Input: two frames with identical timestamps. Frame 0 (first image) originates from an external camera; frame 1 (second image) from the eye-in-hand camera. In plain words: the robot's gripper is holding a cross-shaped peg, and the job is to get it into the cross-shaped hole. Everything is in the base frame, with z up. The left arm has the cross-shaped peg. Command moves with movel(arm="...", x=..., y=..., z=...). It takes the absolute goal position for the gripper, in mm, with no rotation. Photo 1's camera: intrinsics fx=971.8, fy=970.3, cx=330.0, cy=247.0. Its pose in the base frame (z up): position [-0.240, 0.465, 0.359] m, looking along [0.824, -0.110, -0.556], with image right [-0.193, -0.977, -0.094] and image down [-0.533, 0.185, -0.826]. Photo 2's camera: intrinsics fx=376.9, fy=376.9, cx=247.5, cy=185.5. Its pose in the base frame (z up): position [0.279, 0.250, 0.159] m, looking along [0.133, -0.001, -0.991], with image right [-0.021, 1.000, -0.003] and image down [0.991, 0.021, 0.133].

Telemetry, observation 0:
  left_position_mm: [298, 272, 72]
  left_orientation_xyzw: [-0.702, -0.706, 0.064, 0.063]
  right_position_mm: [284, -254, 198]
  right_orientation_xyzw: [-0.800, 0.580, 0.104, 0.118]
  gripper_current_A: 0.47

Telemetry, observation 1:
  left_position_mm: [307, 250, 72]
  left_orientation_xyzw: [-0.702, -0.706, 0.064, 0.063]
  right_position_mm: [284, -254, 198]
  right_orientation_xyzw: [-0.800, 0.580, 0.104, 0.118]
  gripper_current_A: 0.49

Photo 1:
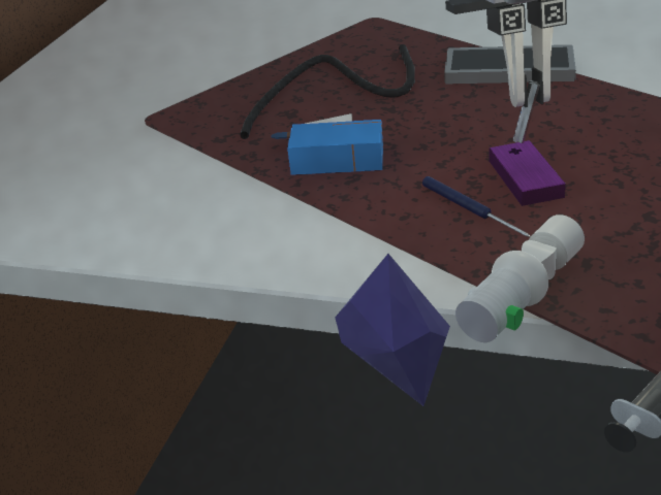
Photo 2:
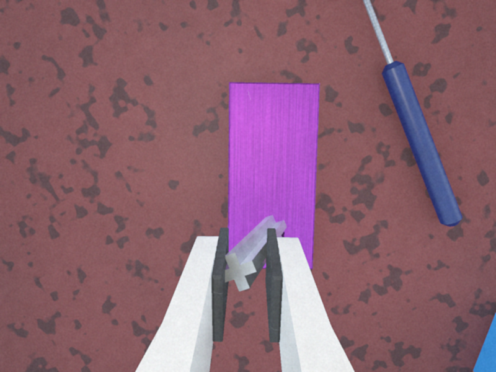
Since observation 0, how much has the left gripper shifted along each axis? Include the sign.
[9, -22, 0]
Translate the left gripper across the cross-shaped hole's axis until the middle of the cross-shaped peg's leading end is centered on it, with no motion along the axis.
movel(arm="left", x=313, y=250, z=72)
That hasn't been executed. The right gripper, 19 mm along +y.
movel(arm="right", x=284, y=-235, z=198)
